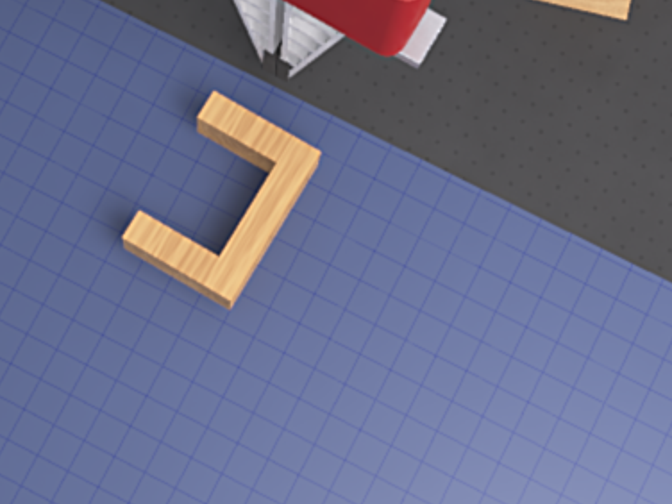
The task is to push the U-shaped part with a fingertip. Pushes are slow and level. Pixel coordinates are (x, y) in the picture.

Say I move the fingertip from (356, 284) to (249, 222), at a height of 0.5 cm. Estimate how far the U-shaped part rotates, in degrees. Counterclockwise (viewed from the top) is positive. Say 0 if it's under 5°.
0
